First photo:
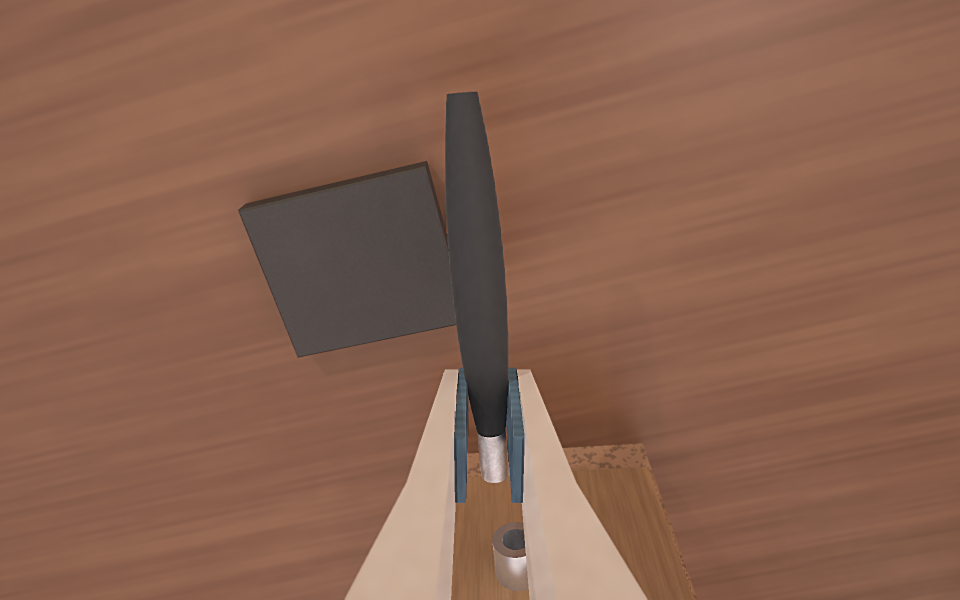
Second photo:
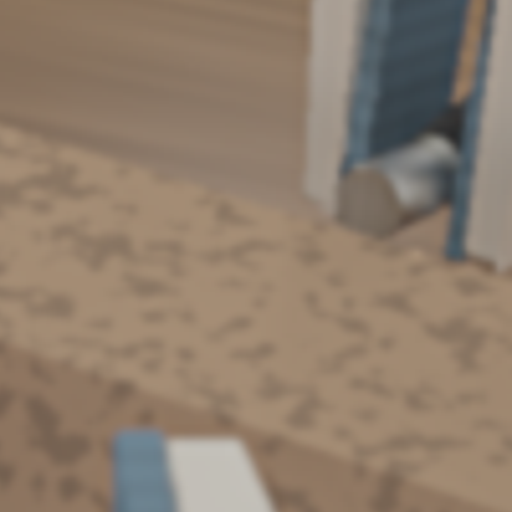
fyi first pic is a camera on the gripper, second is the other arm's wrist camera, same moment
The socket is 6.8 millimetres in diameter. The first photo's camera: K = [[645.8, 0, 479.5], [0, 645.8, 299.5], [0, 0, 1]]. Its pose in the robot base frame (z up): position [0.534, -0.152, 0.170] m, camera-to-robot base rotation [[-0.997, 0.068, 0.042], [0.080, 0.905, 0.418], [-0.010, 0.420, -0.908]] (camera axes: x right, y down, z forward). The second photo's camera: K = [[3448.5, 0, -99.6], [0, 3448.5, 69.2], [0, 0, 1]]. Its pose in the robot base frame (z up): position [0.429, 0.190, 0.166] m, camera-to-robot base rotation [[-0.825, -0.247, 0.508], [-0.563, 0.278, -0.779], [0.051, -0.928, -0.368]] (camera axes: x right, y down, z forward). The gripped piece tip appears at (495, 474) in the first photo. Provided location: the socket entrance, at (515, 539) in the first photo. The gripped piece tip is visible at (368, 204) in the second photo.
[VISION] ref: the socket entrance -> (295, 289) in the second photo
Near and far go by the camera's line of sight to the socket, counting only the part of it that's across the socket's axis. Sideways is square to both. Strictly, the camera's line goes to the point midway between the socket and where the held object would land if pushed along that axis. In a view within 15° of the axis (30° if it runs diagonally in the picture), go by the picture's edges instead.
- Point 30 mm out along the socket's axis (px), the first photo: (508, 438)
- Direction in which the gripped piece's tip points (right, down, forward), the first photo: [0.08, 0.94, 0.33]
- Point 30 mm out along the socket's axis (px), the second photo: (462, 173)
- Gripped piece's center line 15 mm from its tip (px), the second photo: (444, 165)
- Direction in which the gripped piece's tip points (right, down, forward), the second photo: [-0.55, 0.19, -0.81]
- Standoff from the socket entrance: 20 mm
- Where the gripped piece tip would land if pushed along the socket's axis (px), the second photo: (253, 281)
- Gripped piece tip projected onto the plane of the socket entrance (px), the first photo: (500, 538)
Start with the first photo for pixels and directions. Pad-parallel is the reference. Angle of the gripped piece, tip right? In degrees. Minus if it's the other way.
4.7
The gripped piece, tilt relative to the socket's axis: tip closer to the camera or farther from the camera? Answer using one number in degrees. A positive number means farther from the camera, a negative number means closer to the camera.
-5.3
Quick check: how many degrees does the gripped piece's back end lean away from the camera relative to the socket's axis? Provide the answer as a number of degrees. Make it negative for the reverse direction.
5.3
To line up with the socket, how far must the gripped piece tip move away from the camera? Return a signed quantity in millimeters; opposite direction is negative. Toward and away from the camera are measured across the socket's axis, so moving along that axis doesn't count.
-1
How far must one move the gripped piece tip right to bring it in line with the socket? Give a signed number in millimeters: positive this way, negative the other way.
4
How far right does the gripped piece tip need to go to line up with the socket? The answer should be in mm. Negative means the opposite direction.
4
